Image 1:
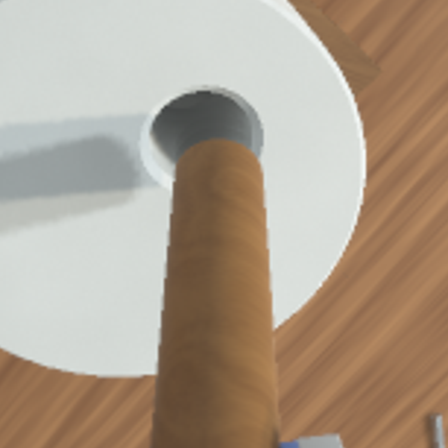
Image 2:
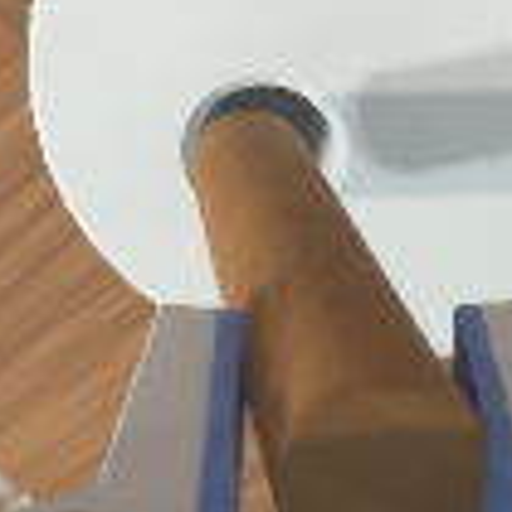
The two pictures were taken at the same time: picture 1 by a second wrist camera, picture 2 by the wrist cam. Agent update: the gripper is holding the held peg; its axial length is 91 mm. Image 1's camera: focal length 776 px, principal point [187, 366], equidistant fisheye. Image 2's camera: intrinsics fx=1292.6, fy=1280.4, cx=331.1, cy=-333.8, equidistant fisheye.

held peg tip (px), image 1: [218, 177]
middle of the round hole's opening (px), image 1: [202, 142]
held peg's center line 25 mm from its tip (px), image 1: [217, 259]
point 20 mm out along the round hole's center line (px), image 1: [215, 191]
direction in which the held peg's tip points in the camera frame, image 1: [0.04, -0.73, 0.69]
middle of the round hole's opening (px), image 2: [264, 153]
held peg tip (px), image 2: [250, 166]
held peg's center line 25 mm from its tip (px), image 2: [272, 221]
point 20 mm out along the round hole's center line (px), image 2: [261, 201]
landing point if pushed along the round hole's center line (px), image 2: [252, 141]
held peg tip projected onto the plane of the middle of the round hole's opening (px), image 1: [211, 151]

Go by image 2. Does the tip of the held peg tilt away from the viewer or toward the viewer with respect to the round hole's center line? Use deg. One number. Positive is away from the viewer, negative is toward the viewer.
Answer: 5

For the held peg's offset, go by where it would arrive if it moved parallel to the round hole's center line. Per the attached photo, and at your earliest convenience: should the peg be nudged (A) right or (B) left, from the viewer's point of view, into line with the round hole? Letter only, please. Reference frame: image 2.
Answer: A

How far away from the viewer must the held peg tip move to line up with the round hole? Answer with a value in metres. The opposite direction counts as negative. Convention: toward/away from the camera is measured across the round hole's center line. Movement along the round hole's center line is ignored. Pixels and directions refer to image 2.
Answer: 0.002

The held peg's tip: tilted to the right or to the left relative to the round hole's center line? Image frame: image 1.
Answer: right

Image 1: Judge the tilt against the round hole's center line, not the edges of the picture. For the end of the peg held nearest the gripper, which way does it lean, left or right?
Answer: left
